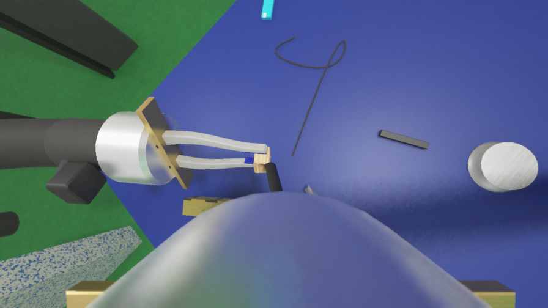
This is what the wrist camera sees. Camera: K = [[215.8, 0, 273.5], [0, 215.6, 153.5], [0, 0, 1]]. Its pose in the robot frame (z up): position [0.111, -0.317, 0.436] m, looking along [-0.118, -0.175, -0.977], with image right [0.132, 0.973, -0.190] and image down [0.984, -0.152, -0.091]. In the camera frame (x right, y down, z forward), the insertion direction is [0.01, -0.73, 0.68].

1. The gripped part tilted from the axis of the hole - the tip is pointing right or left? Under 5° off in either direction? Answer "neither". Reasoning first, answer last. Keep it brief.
Tip at (269, 166)
30 mm back along its center line: (274, 188)
If it were straight, that would be at (268, 192)
The difference has a component of 5.6 px right
At about 1.11 px/mm, that's 5.6 / 1.11 = 5.0 mm
Its rear end leans asin(5.0 / 30) = 10° that way, so its tip points left
So: Left
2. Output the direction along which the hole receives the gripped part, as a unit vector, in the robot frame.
[-0.80, 0.00, -0.60]
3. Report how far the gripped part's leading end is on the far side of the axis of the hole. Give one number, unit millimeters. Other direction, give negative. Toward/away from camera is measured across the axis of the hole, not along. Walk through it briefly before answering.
Tip at (269, 166), hole at (262, 167)
Gap along the axis ≈ 3.9 mm
Pushed straight in, it lands at (269, 163)
Its miss has a component of 4.3 px to the near side
Scale that way ≈ 0.62 px/mm
Offset = 4.3 / 0.62 = 6.9 mm
So: -6.9
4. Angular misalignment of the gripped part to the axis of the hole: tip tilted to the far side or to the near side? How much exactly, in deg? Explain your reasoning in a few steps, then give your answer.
If it were straight, the gripped part would be seen about 51° from end-on
It's seen about 41° from end-on
Its rear end leans 51 - 41 = 10° to the near side, so its tip points to the far side
So: Far side, 10°
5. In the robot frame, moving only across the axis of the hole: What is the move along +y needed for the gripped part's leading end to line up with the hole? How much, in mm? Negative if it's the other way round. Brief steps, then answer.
Move right ≈ -7.7 mm, along [0.17, 0.96, -0.23]
Move to the far side ≈ 6.9 mm, along [0.57, -0.29, -0.77]
y: -7.7 × 0.96 + 6.9 × -0.29 = -9.4 mm
So: -9.4
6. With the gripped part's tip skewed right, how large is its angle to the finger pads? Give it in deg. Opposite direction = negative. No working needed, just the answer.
-11
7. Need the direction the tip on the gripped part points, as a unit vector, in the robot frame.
[-0.70, -0.21, -0.68]
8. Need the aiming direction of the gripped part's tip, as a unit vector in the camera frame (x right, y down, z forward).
[-0.17, -0.59, 0.79]
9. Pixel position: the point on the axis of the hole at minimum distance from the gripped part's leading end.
(261, 170)
